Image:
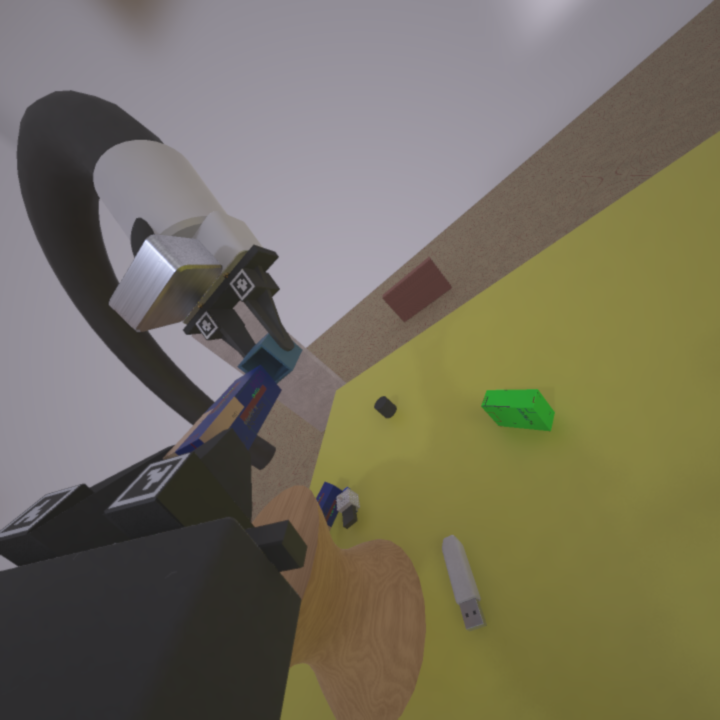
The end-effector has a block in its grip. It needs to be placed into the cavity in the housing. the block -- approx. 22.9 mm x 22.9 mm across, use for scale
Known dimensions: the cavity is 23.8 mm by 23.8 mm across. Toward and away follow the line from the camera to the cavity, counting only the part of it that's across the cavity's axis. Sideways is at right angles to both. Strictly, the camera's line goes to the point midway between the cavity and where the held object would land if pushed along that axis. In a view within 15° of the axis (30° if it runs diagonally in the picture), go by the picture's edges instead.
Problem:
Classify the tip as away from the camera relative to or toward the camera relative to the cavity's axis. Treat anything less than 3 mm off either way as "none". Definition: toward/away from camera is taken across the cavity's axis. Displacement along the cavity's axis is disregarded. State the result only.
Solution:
Away
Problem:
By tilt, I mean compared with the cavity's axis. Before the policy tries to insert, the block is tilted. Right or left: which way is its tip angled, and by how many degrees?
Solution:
Right, 3 degrees
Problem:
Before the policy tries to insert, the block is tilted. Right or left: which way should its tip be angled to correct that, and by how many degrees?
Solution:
Left, 3 degrees
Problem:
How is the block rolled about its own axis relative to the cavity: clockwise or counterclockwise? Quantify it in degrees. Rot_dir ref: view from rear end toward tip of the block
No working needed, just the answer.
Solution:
Clockwise, 10°
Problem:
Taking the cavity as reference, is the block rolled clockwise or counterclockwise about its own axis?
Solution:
Clockwise
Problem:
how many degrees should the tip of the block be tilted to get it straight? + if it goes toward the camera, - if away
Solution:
+5°
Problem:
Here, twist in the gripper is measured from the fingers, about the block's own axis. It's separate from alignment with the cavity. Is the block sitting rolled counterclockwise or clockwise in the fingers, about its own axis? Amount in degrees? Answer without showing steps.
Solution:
Counterclockwise, 11°
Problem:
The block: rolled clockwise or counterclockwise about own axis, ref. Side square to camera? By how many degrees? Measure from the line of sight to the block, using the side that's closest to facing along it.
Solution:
Clockwise, 20°
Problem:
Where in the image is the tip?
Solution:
(258, 385)
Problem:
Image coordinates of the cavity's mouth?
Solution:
(264, 368)
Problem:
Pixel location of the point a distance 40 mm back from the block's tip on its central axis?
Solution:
(232, 421)
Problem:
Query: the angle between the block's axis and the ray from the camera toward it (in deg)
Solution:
37°
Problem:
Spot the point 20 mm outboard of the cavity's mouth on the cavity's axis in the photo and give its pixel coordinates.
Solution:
(254, 385)
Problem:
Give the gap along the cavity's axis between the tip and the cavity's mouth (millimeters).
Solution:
8.1 mm
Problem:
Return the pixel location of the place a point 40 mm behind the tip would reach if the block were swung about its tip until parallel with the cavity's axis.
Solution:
(233, 426)
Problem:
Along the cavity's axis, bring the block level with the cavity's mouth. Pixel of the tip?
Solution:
(263, 378)
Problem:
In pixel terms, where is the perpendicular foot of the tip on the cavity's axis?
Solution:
(260, 375)
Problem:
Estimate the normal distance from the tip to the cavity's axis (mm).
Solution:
8.9 mm
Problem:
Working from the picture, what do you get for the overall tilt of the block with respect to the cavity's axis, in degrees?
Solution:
6°
